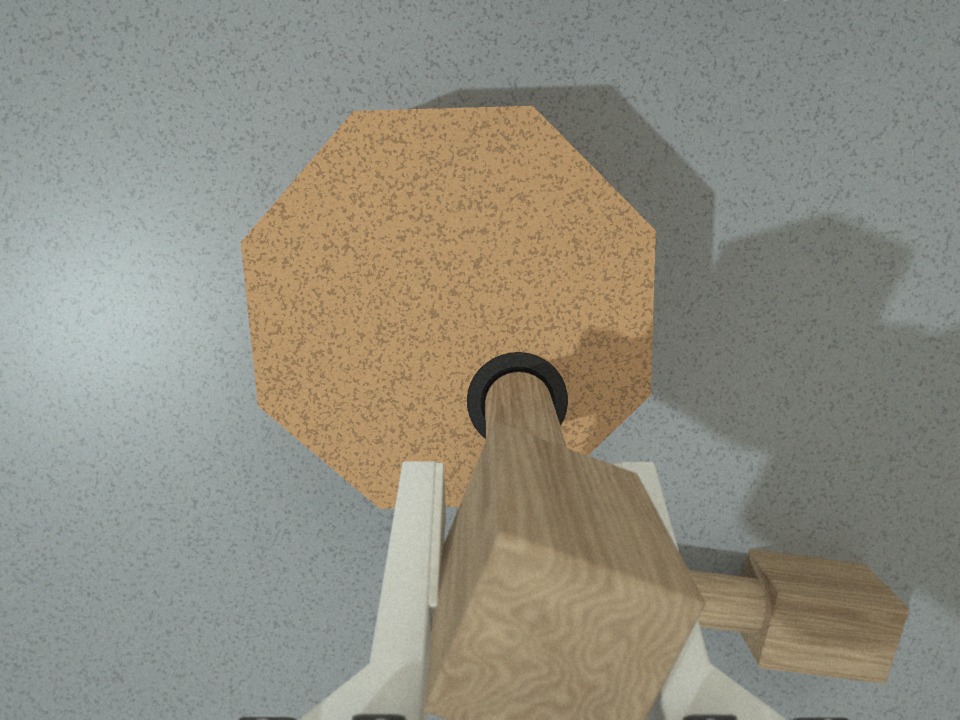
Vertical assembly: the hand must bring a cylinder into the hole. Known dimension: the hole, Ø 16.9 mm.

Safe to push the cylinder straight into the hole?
Yes. It's lined up and straight, so slide it straight in.
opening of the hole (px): [517, 402]
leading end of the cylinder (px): [518, 404]
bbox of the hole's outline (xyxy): [484, 370, 551, 434]
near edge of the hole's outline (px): [512, 370]
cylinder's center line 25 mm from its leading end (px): [524, 438]
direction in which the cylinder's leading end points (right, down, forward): [0.00, -0.24, 0.97]
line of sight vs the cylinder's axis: 18°
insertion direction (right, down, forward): [0.00, -0.24, 0.97]
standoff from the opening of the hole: 1 mm
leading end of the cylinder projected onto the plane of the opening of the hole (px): [518, 402]
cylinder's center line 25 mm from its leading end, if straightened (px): [524, 438]
